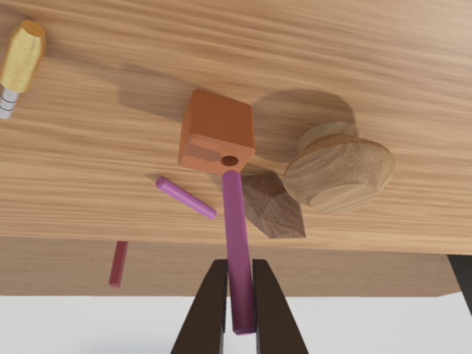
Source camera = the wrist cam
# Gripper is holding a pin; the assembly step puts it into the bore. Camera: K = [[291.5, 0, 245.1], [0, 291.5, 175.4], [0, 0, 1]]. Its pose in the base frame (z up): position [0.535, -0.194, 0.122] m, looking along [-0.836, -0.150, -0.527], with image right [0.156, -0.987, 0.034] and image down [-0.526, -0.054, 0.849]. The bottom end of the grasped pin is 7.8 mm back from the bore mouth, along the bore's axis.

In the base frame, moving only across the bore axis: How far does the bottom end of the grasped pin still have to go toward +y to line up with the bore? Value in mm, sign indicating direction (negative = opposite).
+0.7
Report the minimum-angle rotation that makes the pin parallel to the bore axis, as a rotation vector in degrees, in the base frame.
[-4, -2, 0]
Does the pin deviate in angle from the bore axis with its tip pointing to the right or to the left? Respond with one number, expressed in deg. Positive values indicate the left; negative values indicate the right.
+4
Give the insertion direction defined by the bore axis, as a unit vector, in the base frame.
[0.00, 0.00, -1.00]
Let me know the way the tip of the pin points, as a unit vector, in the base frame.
[-0.03, 0.07, -1.00]
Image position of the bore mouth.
[229, 161]
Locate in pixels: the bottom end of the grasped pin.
[230, 173]
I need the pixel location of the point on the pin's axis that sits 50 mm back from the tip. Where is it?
[239, 270]
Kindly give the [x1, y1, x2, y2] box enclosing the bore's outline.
[220, 155, 238, 166]
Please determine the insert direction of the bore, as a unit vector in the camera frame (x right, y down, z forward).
[-0.03, -0.85, 0.53]
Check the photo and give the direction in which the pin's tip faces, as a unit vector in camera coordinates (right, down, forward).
[-0.10, -0.83, 0.54]
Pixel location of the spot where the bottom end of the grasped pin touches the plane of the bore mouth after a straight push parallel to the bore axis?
[230, 161]
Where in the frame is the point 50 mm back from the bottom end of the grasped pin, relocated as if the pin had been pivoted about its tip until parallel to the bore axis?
[231, 271]
